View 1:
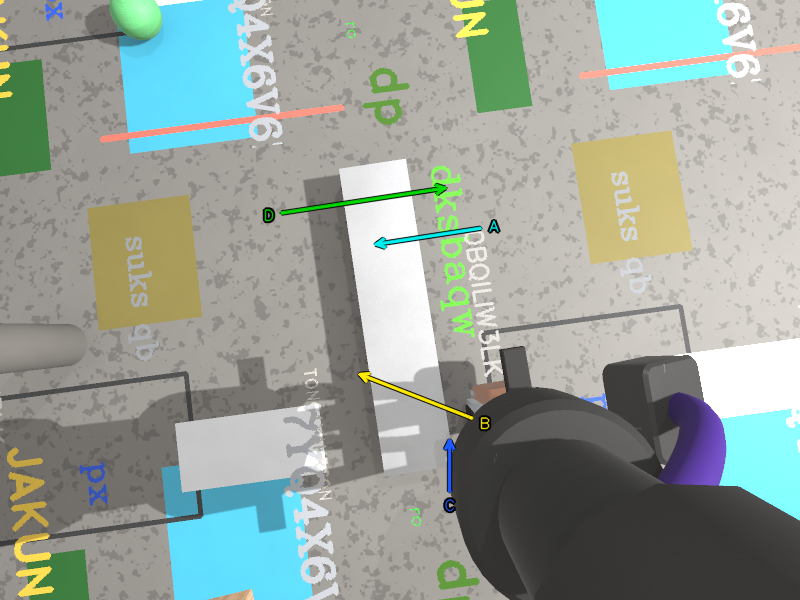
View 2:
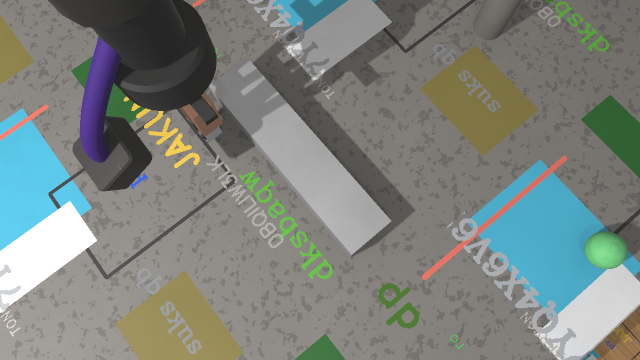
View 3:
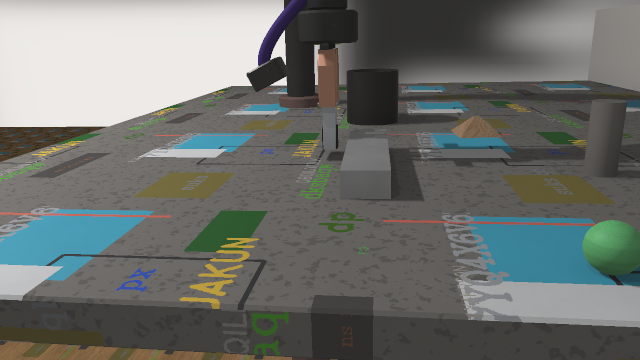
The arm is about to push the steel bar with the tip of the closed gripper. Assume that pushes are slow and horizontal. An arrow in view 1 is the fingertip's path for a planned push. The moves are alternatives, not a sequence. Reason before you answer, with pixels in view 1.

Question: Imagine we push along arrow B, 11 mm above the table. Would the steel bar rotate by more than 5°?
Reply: Center of mass: (395, 314)
Path: (471, 418) to (360, 374)
Looking along the push, its line passes 44 mm left of the center of mass.
Pushing on the left turns it clockwise.
Answer: Yes.

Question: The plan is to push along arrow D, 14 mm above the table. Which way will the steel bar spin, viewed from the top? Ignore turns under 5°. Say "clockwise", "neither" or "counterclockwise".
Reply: Center of mass: (395, 314)
Path: (281, 212) to (444, 188)
Looking along the push, its line passes 76 mm left of the center of mass.
Pushing on the left turns it clockwise.
Answer: clockwise
